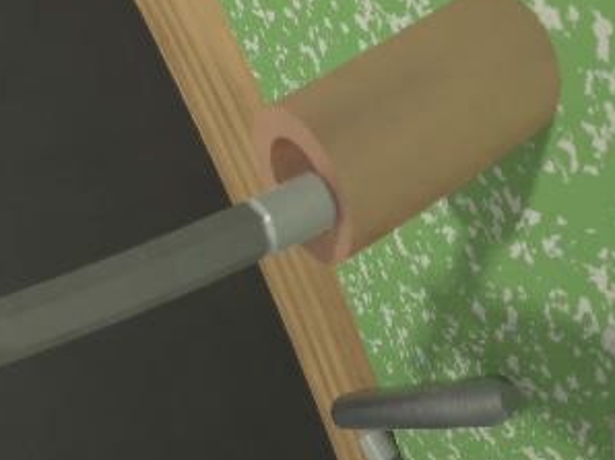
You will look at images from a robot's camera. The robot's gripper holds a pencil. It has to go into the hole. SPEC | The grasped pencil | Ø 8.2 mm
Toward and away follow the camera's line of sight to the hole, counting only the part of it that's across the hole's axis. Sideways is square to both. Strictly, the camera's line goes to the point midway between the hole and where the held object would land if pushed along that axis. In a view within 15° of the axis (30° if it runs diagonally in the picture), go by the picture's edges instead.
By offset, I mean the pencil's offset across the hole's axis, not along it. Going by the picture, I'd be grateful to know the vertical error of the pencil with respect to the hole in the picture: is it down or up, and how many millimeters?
Down, 3.0 mm
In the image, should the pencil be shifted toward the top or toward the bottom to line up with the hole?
Toward the top
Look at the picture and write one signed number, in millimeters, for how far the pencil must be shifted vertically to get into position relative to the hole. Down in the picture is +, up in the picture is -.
-3.0 mm
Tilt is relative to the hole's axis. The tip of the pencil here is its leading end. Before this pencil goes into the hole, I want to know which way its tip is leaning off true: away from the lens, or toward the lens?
Away from the lens
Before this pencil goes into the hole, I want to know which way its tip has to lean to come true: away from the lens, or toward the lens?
Toward the lens
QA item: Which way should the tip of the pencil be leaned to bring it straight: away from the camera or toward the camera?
The tip should be leaned 3° toward the camera.
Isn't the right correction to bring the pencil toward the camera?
No
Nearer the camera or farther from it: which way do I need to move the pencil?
Farther from it.
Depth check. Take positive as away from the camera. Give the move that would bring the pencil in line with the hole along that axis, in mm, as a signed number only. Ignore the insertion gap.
+6.1
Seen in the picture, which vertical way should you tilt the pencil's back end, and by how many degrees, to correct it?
Down, 4°
